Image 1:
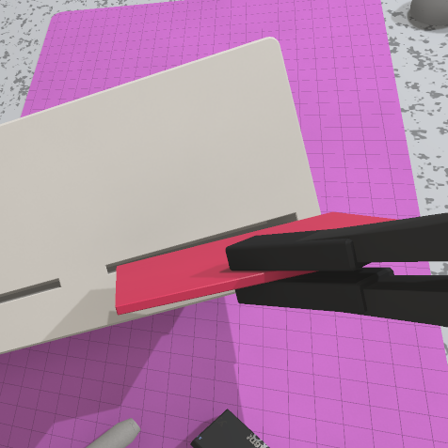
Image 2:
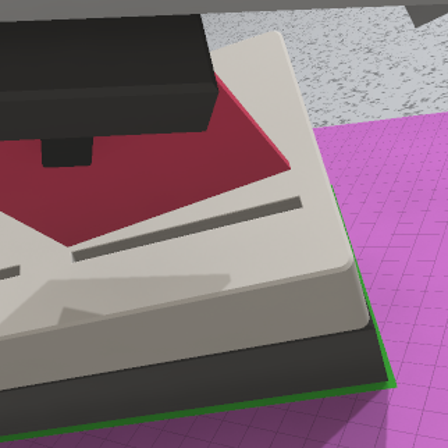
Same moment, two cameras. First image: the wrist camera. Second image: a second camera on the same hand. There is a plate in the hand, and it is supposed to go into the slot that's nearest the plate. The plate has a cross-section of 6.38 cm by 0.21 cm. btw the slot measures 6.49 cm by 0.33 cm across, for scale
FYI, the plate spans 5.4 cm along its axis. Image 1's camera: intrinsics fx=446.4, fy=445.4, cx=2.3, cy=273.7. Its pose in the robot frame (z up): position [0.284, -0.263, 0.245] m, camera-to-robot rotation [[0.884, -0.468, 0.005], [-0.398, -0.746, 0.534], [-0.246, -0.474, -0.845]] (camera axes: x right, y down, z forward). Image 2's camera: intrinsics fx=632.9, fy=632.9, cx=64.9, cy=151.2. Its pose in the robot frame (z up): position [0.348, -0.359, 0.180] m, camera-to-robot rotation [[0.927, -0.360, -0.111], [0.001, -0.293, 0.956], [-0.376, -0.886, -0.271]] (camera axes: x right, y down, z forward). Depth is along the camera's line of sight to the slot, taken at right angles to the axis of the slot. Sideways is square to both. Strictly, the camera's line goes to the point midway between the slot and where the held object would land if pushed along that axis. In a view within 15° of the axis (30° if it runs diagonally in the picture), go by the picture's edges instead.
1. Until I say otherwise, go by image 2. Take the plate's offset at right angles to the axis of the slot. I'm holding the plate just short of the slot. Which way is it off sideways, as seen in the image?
Right.

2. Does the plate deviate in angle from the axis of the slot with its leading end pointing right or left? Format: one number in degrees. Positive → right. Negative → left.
10

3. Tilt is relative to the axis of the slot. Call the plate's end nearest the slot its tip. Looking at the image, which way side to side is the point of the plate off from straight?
Right
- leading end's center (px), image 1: (218, 243)
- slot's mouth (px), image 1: (199, 244)
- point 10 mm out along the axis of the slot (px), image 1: (209, 245)
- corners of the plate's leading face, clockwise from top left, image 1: (118, 265), (329, 212), (331, 219), (120, 271)
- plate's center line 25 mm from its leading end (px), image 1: (238, 255)
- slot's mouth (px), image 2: (178, 231)
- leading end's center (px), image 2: (169, 208)
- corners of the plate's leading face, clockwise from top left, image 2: (69, 240), (286, 162), (288, 170), (69, 247)
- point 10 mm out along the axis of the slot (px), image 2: (166, 215)
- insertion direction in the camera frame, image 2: [0.44, 0.51, 0.74]
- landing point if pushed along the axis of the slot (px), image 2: (184, 229)
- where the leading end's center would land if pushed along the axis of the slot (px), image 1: (204, 242)

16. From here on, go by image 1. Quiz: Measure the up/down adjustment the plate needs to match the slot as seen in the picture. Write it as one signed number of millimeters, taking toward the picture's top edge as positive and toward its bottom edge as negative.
-1 mm

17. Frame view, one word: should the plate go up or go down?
down
